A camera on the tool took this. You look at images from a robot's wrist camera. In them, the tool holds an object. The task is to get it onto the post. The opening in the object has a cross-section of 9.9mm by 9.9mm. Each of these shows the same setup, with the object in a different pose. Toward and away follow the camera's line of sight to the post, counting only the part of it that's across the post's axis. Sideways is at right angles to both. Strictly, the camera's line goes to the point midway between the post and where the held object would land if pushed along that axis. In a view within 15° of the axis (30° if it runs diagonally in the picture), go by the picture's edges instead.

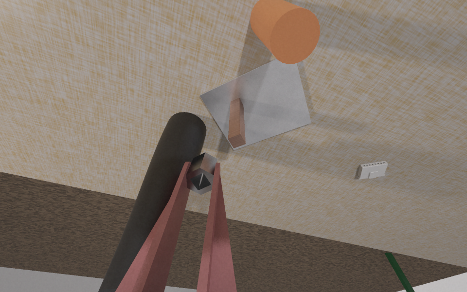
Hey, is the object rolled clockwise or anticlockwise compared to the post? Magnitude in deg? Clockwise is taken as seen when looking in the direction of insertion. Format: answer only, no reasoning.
2 degrees anticlockwise
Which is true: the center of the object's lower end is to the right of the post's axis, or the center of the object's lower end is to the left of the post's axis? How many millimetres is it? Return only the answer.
20.5 mm left
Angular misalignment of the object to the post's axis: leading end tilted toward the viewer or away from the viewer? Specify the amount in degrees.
16 degrees away
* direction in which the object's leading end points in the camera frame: [0.00, -0.40, 0.92]
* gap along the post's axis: 3.1 mm

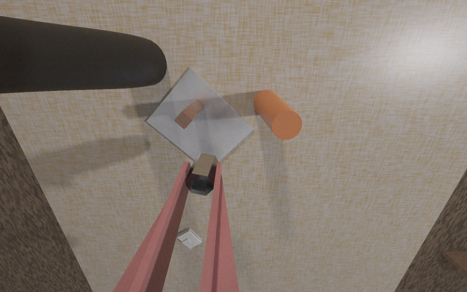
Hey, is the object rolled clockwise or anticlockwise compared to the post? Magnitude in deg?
36 degrees anticlockwise
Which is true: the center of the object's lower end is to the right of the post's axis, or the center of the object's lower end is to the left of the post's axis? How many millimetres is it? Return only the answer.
29.2 mm right
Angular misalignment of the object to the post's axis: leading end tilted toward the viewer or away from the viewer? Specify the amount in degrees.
11 degrees toward
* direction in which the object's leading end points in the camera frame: [0.12, -0.53, 0.84]
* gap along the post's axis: 7.0 mm

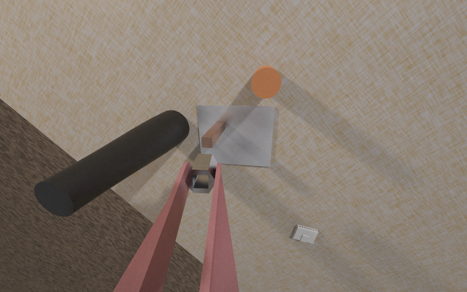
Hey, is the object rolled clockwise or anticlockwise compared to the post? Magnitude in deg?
2 degrees clockwise
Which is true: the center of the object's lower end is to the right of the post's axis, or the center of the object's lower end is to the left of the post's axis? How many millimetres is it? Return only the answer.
6.0 mm right
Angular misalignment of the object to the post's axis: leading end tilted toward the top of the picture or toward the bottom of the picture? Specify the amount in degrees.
1 degree up
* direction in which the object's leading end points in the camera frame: [0.00, -0.40, 0.92]
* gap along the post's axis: 24.9 mm
